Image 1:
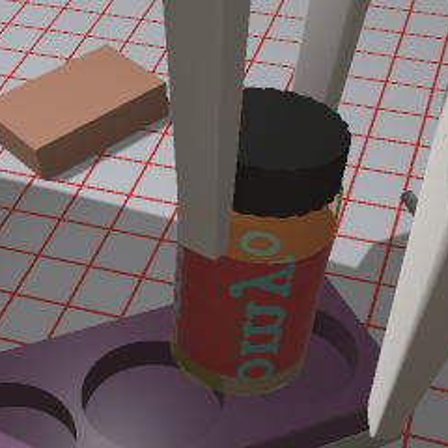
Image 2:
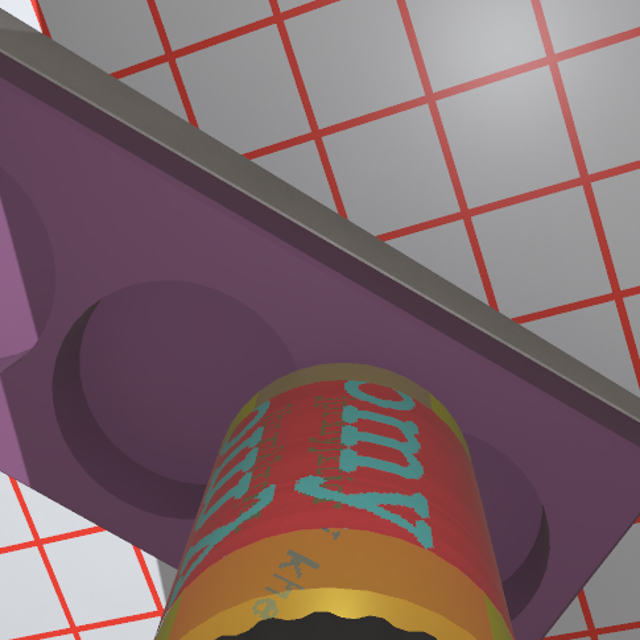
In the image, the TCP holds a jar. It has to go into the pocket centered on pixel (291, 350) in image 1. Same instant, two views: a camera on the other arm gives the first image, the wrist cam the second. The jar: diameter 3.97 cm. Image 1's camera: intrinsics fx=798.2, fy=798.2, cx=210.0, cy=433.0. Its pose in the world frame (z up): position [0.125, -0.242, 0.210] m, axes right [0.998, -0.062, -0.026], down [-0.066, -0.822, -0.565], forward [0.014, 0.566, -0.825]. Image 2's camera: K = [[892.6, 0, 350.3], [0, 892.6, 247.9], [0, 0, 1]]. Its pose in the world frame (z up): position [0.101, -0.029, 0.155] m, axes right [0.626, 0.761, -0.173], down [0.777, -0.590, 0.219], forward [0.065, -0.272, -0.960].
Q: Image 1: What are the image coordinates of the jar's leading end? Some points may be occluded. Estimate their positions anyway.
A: (237, 351)
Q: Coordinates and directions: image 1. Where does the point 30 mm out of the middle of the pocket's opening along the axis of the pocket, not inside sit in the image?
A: (305, 275)
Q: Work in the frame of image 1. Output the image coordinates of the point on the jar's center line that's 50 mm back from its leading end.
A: (258, 204)
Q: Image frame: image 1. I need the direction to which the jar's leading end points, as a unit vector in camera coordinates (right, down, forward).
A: [-0.08, 0.65, 0.75]
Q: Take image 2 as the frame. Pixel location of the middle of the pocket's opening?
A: (419, 541)
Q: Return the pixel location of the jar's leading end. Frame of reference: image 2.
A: (344, 477)
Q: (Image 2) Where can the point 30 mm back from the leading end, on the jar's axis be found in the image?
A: (339, 596)
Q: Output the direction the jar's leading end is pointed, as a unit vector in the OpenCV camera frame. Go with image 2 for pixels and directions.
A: [0.02, -0.24, 0.97]
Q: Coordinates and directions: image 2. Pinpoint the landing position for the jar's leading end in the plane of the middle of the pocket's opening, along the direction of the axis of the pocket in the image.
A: (345, 471)
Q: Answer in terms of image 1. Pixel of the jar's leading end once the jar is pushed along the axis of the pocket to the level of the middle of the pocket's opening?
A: (236, 355)
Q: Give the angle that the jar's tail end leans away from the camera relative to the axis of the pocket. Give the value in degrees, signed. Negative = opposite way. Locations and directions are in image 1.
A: +5
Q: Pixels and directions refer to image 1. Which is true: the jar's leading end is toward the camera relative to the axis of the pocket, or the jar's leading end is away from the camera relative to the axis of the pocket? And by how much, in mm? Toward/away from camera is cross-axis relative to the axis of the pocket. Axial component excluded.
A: toward, 5.1 mm
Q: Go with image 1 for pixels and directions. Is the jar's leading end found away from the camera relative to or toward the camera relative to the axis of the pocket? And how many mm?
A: toward, 5.1 mm
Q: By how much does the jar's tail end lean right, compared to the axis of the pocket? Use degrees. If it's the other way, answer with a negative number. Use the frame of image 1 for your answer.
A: +1
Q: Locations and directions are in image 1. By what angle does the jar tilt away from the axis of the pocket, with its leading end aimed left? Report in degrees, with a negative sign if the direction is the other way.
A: +1
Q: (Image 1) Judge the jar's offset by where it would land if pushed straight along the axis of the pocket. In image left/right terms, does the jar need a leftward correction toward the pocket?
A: No
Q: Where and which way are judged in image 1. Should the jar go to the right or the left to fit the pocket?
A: It should go to the right.
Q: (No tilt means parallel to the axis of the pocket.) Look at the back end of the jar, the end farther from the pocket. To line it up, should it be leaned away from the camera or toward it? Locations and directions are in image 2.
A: Away
